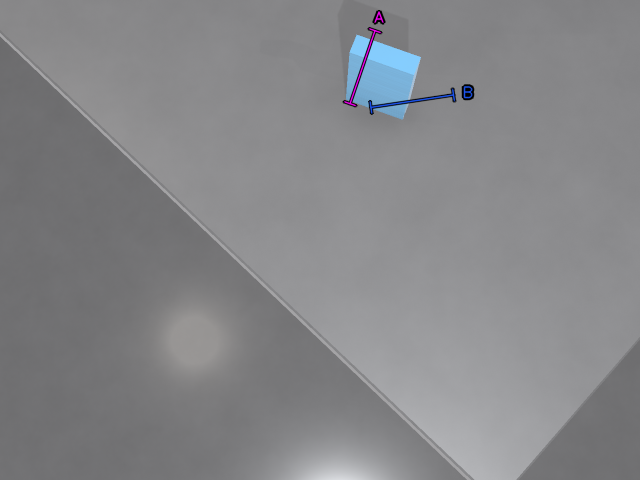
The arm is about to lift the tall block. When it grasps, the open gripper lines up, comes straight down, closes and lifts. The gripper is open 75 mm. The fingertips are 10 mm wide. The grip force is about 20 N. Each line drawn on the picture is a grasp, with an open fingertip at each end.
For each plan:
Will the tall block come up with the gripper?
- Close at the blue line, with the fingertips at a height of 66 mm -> No.
